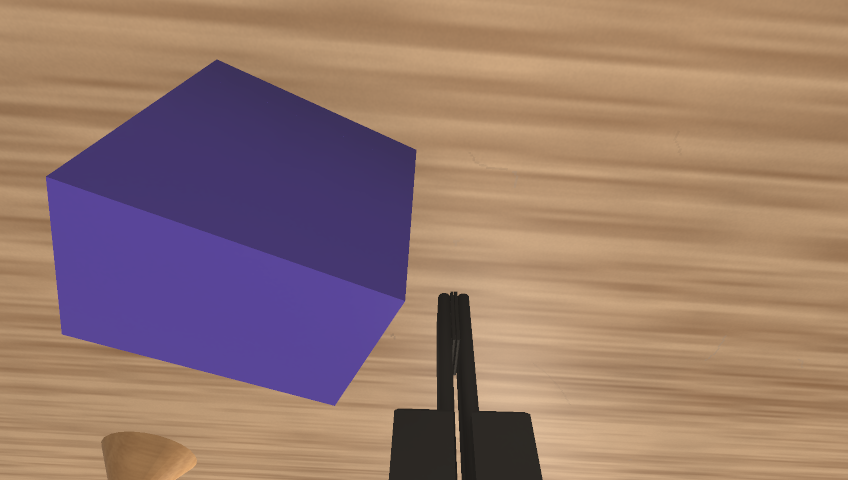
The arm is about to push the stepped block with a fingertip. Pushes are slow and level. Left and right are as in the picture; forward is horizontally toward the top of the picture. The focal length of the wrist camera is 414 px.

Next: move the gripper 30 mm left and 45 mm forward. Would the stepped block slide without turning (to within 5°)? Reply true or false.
false
